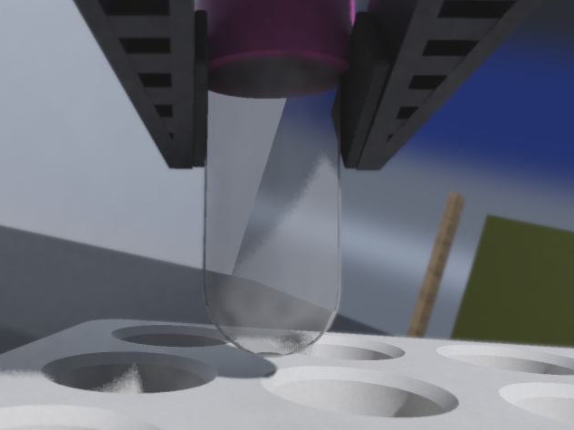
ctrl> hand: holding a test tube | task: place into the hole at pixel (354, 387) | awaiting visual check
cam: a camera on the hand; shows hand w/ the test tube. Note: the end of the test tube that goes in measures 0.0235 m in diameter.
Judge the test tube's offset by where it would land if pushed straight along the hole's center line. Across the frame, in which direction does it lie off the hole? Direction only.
left
